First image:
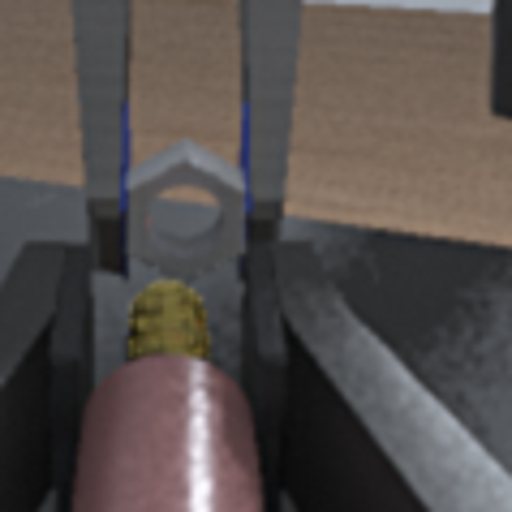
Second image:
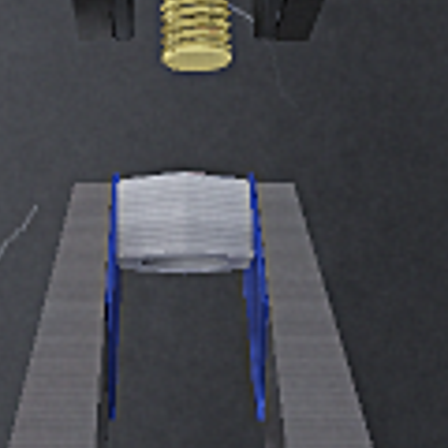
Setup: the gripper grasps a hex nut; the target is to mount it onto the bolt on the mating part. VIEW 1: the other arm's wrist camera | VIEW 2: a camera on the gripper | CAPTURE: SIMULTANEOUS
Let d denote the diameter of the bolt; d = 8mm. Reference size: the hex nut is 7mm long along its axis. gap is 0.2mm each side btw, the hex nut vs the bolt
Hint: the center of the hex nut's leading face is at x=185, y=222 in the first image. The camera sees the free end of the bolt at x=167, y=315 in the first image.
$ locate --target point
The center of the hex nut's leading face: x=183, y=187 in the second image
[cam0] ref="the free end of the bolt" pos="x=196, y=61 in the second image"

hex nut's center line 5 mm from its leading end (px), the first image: x=185, y=206
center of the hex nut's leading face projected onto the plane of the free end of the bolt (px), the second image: x=181, y=47
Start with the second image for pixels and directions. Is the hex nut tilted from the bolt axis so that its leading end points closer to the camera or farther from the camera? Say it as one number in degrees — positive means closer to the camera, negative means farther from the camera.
0
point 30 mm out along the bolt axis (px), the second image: x=204, y=377
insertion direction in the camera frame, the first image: [0.00, 0.40, -0.91]
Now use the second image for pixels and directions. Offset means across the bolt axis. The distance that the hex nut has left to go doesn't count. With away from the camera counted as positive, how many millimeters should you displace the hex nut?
5 mm
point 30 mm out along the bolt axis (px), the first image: x=167, y=214
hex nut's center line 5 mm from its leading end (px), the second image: x=184, y=242
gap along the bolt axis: 14 mm
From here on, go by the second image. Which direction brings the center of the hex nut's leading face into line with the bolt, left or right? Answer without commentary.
right
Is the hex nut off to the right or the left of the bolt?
It's off to the left.
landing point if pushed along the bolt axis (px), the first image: x=186, y=271
